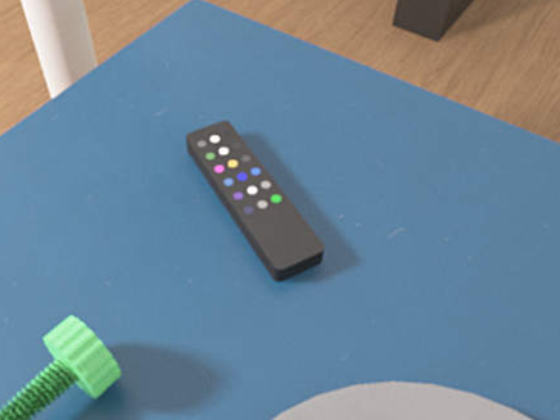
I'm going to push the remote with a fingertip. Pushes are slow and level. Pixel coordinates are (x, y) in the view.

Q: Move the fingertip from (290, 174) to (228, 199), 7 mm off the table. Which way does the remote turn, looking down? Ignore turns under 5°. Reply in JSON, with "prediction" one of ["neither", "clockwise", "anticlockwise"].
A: {"prediction": "anticlockwise"}
